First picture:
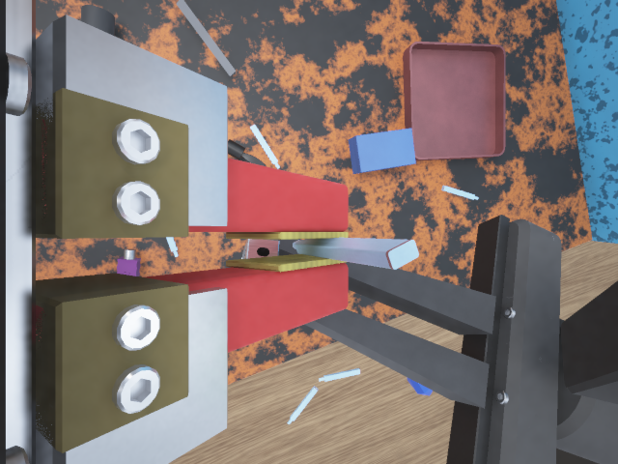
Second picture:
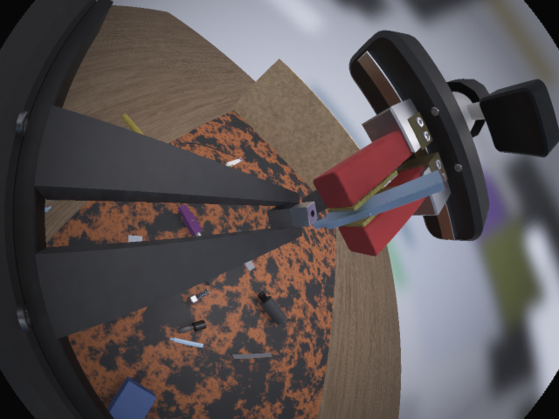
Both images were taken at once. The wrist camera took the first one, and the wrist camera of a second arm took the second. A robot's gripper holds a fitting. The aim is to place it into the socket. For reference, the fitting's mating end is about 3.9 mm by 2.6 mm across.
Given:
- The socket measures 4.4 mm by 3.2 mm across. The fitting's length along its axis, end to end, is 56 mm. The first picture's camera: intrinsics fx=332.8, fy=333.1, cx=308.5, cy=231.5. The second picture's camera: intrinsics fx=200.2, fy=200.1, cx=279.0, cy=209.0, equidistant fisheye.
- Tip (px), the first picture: (297, 244)
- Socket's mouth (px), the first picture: (263, 251)
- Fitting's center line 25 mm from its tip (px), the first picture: (330, 247)
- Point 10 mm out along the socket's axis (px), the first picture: (267, 244)
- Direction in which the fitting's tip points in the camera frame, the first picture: [-0.40, 0.00, 0.92]
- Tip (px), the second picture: (315, 225)
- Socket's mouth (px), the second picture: (312, 213)
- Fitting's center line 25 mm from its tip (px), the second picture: (366, 208)
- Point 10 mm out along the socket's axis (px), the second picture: (331, 211)
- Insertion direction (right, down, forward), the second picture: [-0.84, 0.09, 0.53]
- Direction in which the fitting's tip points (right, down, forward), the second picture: [-0.66, 0.30, 0.69]
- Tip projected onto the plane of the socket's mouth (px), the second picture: (305, 226)
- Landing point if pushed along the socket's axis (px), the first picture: (294, 248)
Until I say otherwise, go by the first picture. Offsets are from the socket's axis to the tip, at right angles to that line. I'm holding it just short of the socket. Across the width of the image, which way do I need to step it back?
To the left.
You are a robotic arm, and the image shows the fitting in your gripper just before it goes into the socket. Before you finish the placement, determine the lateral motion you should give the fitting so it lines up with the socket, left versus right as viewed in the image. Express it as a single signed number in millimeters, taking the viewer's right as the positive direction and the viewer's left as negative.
-11 mm
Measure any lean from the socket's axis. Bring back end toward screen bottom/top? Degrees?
Toward screen top, 16°
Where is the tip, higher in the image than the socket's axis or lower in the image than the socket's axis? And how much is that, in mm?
2 mm higher
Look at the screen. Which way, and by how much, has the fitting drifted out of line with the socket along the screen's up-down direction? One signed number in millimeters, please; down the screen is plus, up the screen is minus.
-2 mm
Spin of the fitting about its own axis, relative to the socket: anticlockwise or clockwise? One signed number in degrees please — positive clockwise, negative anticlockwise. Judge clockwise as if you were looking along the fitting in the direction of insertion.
-30
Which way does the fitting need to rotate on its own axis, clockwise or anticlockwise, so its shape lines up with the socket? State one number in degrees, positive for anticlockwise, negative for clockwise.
-30
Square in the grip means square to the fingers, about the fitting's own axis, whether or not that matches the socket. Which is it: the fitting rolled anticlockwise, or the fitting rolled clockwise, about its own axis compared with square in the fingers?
Anticlockwise
